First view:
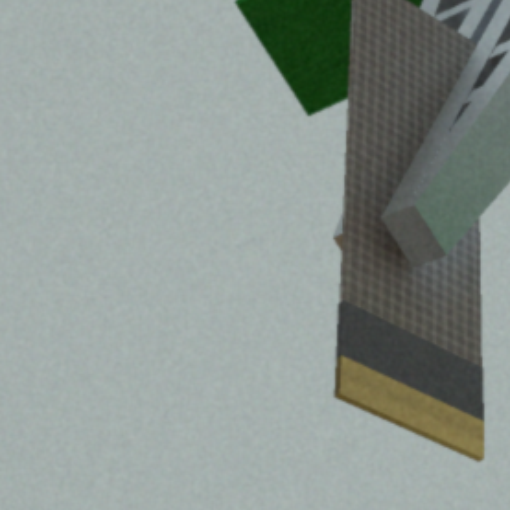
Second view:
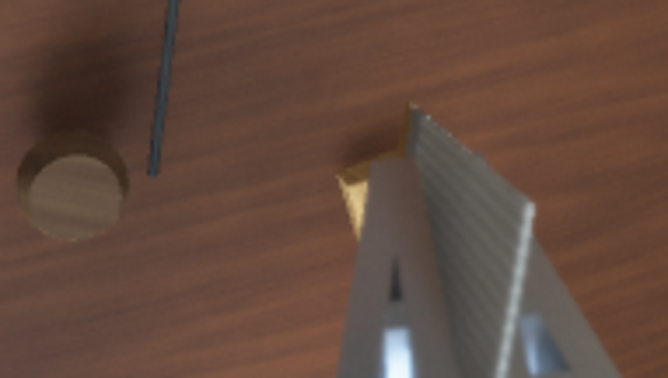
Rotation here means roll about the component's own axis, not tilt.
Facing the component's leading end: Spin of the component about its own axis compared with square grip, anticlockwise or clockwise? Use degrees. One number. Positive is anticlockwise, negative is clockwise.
13
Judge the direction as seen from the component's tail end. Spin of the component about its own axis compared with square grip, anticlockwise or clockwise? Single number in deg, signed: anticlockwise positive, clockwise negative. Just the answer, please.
-13
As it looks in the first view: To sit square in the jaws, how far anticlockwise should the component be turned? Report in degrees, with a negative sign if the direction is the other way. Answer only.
-13
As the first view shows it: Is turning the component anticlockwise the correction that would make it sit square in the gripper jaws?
No
